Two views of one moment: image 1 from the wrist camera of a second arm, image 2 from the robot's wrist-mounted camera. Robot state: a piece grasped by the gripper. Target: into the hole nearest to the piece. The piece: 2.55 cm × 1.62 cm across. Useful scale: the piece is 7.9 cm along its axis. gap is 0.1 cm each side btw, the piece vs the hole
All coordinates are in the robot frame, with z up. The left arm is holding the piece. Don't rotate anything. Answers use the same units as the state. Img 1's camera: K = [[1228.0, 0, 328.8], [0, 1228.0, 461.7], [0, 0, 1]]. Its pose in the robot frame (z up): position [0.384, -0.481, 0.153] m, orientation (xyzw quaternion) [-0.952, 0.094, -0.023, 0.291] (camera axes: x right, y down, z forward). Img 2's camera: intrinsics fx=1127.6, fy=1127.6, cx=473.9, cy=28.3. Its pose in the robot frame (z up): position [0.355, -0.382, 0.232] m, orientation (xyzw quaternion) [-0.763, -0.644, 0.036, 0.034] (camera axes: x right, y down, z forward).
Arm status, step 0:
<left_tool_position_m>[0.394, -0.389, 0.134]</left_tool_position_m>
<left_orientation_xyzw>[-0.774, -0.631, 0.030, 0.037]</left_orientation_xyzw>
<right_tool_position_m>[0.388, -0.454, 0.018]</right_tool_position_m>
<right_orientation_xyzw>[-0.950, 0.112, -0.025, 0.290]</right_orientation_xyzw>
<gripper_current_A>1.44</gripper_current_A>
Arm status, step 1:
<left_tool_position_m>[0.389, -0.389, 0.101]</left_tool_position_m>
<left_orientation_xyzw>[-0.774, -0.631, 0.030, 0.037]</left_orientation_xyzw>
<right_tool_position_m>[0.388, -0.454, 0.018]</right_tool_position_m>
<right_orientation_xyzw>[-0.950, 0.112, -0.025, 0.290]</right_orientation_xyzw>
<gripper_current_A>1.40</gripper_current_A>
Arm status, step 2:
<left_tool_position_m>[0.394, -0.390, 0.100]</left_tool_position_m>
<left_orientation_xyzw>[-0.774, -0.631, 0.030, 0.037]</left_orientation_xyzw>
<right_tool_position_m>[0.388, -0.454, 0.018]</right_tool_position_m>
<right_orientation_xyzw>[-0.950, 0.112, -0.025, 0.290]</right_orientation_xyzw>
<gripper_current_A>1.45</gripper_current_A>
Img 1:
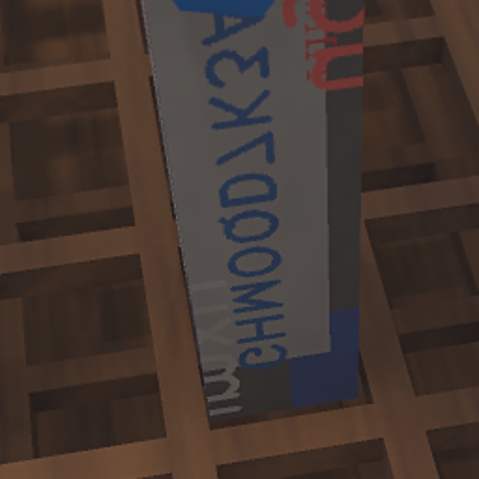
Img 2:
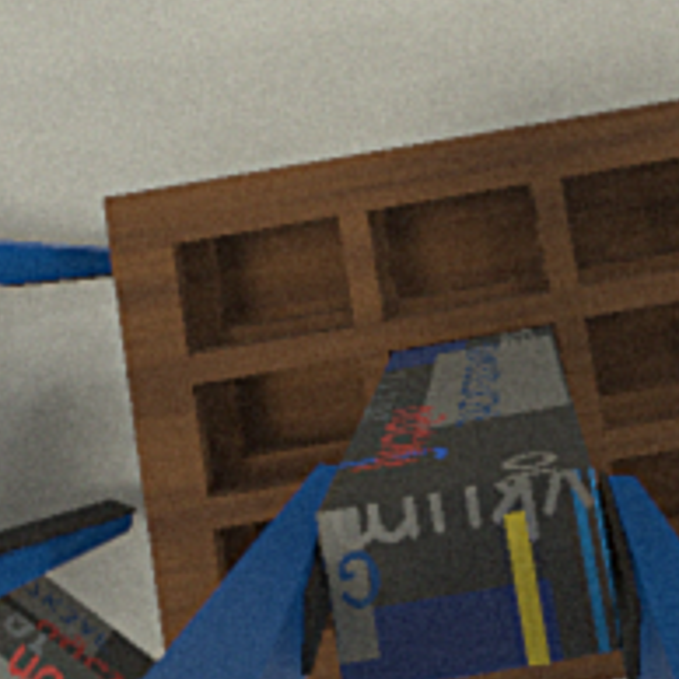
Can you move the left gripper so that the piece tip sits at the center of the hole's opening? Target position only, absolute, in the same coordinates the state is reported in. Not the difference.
[0.395, -0.390, 0.100]
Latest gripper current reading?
1.45 A
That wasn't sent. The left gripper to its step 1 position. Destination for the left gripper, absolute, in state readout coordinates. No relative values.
[0.389, -0.389, 0.101]
